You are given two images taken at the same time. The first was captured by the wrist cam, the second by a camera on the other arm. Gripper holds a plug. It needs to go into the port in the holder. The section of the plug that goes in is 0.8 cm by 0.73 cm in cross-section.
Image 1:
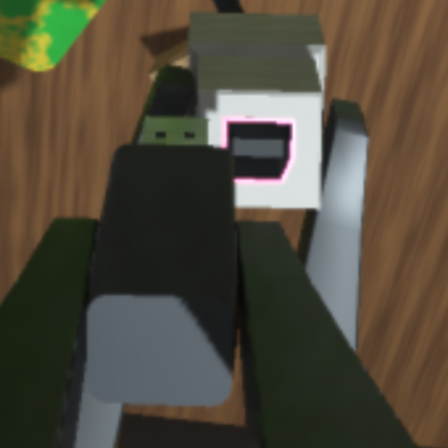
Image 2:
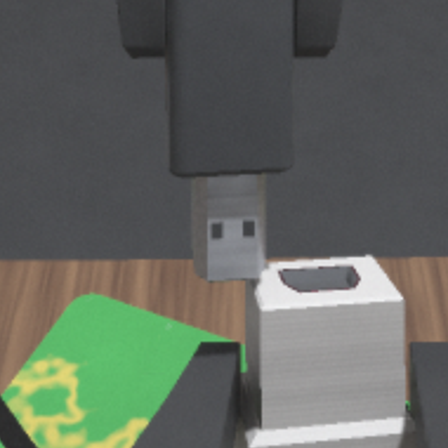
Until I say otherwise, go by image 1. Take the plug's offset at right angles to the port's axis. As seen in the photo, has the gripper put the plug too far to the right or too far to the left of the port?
It has put it too far to the left.

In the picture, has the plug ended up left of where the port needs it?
Yes

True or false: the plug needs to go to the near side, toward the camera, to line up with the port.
False
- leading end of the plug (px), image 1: (176, 144)
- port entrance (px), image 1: (258, 150)
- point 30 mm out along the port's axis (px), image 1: (268, 273)
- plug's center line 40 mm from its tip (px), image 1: (161, 323)
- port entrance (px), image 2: (320, 278)
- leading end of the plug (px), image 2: (230, 271)
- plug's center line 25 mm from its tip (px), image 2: (228, 51)
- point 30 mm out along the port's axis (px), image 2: (318, 16)
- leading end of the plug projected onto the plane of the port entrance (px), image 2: (230, 282)
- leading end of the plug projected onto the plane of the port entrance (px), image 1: (176, 140)
